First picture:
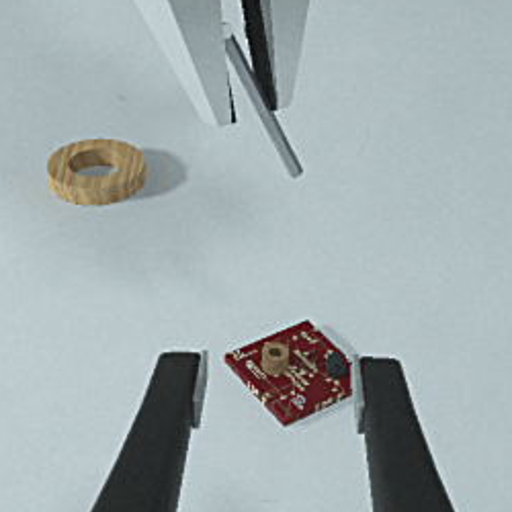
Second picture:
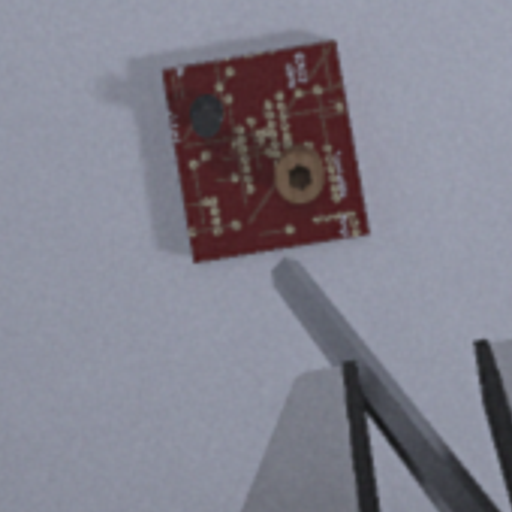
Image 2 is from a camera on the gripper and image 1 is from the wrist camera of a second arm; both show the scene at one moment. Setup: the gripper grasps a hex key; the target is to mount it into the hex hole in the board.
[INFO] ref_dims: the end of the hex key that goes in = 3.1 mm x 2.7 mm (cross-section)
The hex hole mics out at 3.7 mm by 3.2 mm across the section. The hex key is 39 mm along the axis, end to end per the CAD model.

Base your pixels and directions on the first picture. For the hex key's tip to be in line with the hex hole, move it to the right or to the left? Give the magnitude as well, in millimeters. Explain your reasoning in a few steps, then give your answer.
Leading end at [297, 174], hex hole at [275, 351]
Gap along the axis ≈ 55.5 mm
Pushed straight in, it lands at [290, 365]
Its miss has a component of 15.0 px to the right
Scale that way ≈ 4.03 px/mm
Offset = 15.0 / 4.03 = 3.7 mm
So: 3.7 mm left
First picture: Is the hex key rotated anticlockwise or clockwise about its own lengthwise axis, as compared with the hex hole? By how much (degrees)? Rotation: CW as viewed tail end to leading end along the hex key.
Can't tell exactly from this view: somewhere between 28° clockwise and 4° anticlockwise. A closer look or another angle would help.
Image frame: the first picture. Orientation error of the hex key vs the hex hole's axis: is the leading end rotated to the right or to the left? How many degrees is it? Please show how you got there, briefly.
Leading end at [297, 174]
30 mm back along its center line: [238, 59]
If it were straight, that would be at [301, 47]
The difference has a component of 63.1 px to the left
At about 4.94 px/mm, that's 63.1 / 4.94 = 12.8 mm
Its tail end leans asin(12.8 / 30) = 25° that way, so its leading end points to the right
So: 25° right
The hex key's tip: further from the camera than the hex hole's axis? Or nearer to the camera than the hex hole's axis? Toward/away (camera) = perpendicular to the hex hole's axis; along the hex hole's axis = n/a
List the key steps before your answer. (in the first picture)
The first picture: leading end at [297, 174], hex hole at [275, 351]
The second picture: leading end at [284, 272], hex hole at [299, 177]
Let g be the gap along the axis, d the offset away from the first picture's camera, and s the offset to the right in the first picture
s ≈ 3.7 mm
In the first picture it looks 38.4 mm out along the axis: 0.75 g + 0.66 d - 0.01 s = 38.4
In the second picture it looks 8.1 mm out along the axis: 0.25 g + 0.88 d - 0.4 s = 8.1
Solving: g = 55.6 mm, d = -4.9 mm
So: Nearer
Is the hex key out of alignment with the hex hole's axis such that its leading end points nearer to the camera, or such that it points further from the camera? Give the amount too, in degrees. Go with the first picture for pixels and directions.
1° further
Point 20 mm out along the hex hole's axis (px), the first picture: [277, 288]
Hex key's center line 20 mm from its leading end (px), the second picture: [388, 406]
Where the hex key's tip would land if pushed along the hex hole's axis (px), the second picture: [290, 132]
